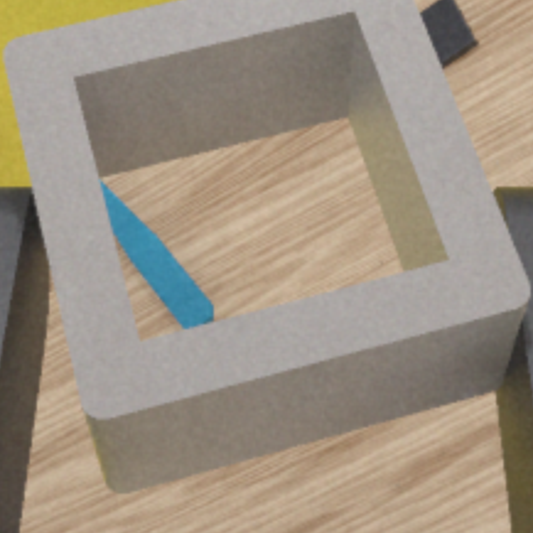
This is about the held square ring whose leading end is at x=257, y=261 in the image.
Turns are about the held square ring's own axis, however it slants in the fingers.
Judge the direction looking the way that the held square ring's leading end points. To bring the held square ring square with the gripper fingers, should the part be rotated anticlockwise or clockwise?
Clockwise

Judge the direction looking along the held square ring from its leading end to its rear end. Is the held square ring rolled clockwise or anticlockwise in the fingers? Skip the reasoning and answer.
Clockwise

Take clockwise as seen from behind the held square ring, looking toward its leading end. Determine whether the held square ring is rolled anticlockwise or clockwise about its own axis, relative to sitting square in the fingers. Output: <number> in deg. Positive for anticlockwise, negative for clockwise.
+16
